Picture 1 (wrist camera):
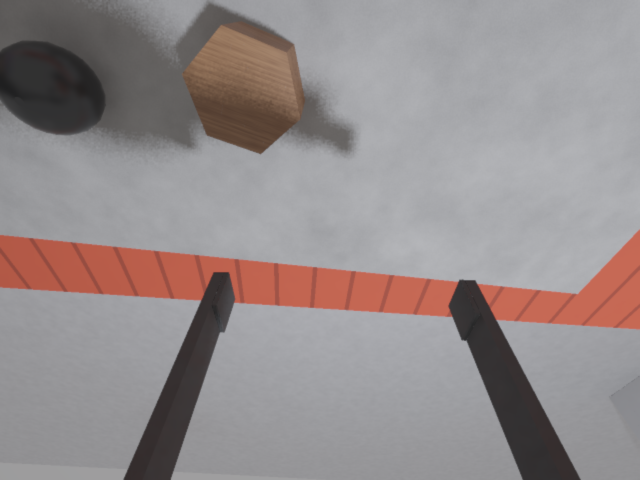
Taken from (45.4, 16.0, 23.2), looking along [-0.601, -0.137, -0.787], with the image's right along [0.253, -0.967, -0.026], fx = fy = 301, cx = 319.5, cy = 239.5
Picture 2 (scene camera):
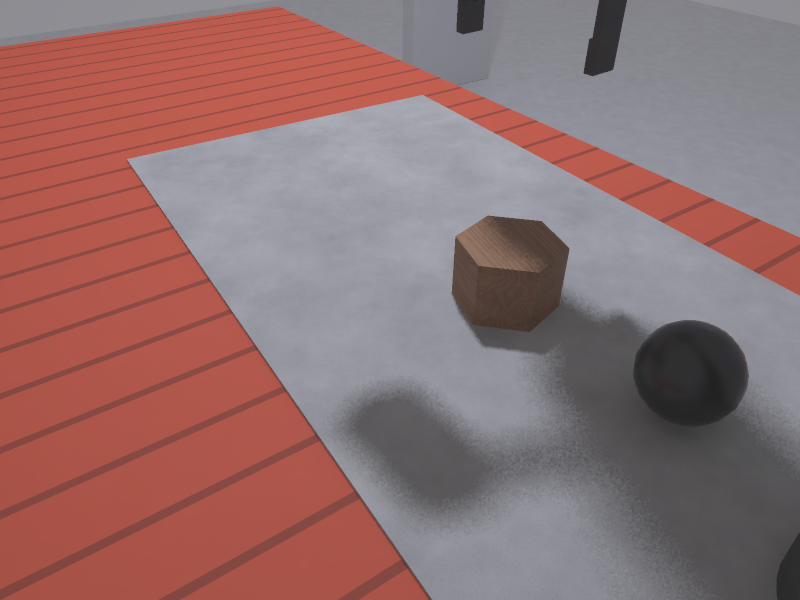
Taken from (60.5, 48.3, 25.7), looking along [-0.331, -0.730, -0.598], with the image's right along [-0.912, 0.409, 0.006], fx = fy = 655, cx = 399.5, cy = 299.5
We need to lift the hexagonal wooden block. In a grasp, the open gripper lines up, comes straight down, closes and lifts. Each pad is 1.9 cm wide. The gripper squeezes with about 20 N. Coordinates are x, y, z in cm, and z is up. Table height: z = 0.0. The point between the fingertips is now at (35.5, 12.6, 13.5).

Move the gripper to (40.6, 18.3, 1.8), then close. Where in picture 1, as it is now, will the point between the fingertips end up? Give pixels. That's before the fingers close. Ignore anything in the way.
(275, 84)

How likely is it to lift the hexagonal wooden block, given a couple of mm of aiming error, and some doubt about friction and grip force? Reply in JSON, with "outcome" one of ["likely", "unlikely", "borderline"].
{"outcome": "likely"}
